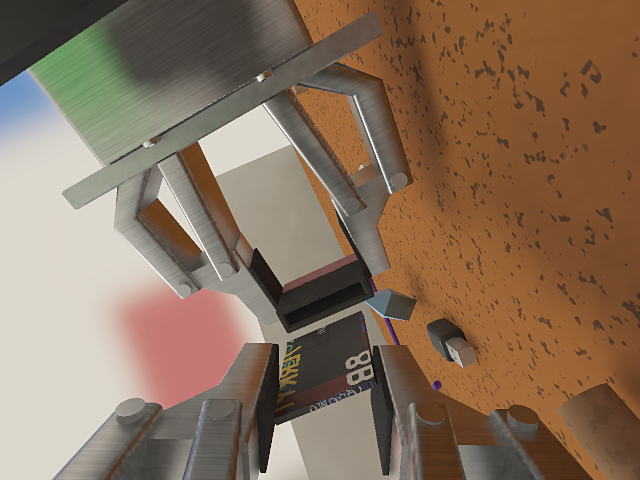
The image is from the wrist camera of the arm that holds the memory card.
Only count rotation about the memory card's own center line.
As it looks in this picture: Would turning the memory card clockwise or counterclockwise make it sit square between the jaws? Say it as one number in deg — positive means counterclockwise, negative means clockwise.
-26
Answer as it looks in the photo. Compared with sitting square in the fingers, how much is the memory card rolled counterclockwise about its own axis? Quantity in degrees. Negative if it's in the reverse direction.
26
